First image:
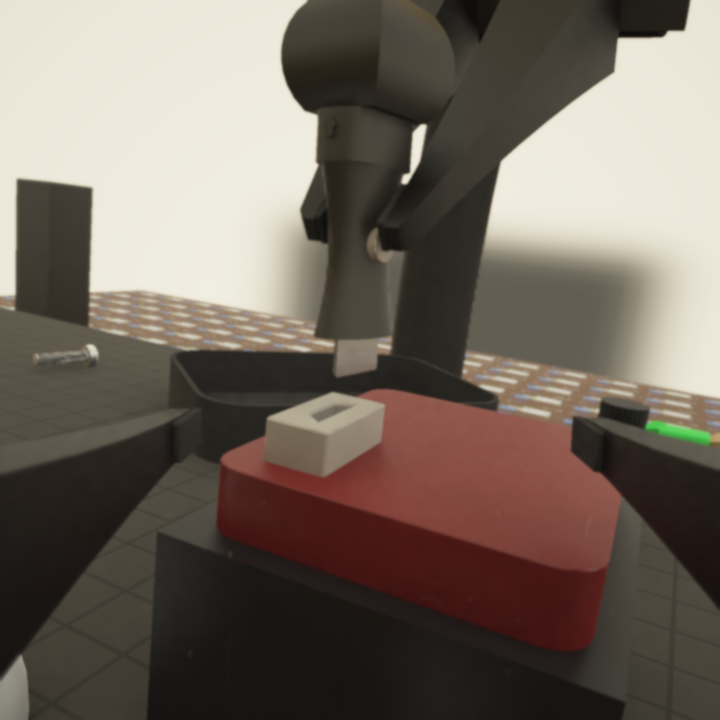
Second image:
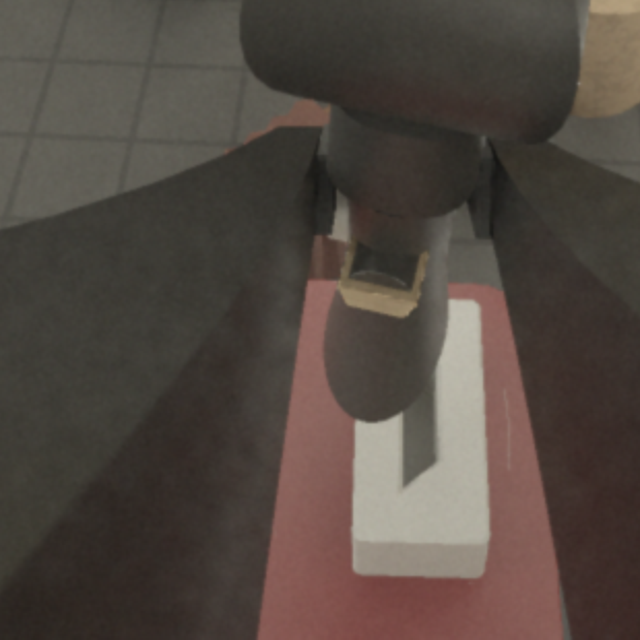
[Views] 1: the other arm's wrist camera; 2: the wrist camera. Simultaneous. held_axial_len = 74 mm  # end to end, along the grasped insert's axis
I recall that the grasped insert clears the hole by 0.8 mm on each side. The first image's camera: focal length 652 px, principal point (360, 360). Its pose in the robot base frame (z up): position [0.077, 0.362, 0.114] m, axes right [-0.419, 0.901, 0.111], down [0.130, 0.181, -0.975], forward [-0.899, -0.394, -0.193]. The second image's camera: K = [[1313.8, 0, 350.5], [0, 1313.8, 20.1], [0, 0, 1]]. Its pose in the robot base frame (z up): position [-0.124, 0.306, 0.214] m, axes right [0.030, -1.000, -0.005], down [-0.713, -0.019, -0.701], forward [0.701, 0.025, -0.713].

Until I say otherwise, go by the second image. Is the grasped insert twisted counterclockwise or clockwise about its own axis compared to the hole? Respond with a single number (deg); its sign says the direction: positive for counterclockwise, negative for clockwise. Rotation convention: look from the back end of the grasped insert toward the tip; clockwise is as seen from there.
-11.3
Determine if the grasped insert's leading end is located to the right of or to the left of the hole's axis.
Left
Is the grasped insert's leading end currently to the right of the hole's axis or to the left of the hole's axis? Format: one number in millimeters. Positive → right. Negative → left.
-5
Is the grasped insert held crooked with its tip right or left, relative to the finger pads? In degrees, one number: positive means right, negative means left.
-3.3
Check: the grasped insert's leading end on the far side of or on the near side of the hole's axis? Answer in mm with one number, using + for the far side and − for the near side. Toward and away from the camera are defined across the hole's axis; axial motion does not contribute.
0
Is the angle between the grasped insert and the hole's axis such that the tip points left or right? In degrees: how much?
3.3° left
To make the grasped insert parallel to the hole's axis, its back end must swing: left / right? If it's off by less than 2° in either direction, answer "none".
Left
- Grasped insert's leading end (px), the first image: (352, 372)
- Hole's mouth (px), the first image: (330, 410)
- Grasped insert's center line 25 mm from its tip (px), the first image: (359, 256)
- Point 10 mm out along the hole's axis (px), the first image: (335, 366)
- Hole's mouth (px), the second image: (420, 410)
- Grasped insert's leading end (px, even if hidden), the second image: (381, 363)
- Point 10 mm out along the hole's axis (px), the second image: (423, 366)
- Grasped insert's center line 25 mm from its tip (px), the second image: (399, 230)
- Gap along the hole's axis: 10 mm
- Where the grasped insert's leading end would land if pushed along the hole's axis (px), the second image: (380, 406)
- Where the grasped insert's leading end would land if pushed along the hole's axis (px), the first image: (347, 414)
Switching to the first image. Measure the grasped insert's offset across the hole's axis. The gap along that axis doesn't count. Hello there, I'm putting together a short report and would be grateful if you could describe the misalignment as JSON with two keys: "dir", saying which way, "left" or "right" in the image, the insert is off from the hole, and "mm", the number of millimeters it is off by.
{"dir": "right", "mm": 4}
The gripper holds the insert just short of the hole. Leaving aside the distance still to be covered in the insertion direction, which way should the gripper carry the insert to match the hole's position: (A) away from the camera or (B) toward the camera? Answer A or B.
A
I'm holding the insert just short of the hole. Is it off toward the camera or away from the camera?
It's off toward the camera.
